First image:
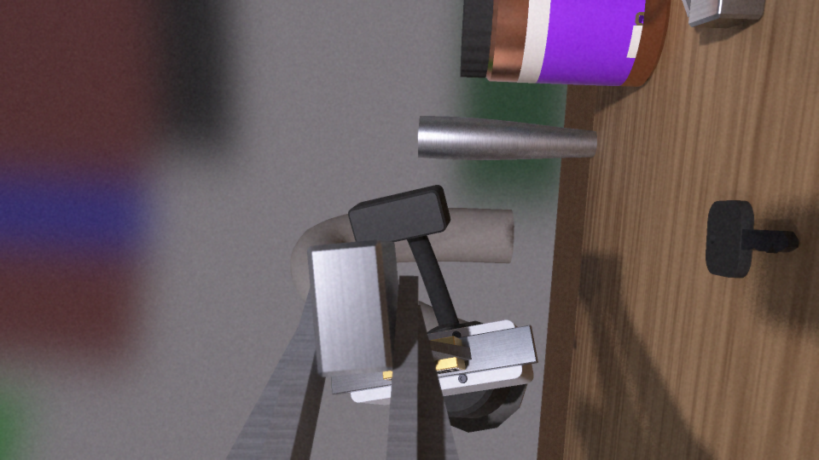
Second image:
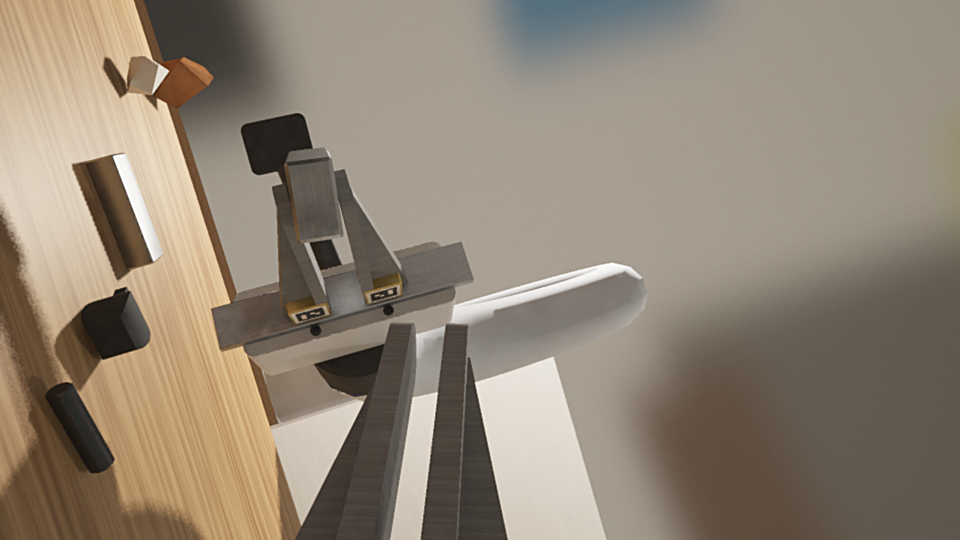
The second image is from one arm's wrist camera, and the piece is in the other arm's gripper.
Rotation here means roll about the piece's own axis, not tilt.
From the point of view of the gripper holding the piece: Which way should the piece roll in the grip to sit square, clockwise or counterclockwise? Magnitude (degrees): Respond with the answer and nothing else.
6 deg clockwise
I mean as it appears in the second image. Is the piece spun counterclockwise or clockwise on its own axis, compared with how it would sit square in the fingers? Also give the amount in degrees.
6 deg clockwise
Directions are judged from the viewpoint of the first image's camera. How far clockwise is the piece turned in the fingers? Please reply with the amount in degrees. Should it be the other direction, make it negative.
-6
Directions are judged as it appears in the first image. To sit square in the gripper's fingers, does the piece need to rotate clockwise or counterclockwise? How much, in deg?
6 deg clockwise
